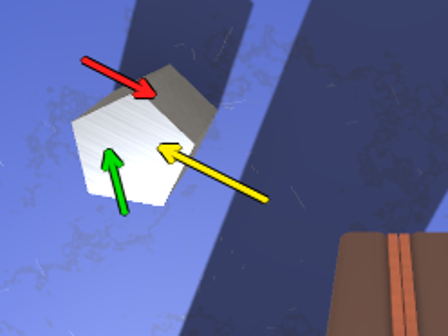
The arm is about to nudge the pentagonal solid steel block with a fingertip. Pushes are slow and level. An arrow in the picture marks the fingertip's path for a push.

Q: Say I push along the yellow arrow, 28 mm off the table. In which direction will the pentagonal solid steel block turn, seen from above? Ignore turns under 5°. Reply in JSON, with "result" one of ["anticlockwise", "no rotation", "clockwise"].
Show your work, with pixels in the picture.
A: The push goes from (265, 199) to (161, 147).
In the picture, it goes mostly left.
The center of mass is at (148, 133). Projected to the push's height, it's at (142, 139).
The push's line passes through the center of mass.
Pushing left, through the center of mass, slides it with almost no turn.
Answer: {"result": "no rotation"}
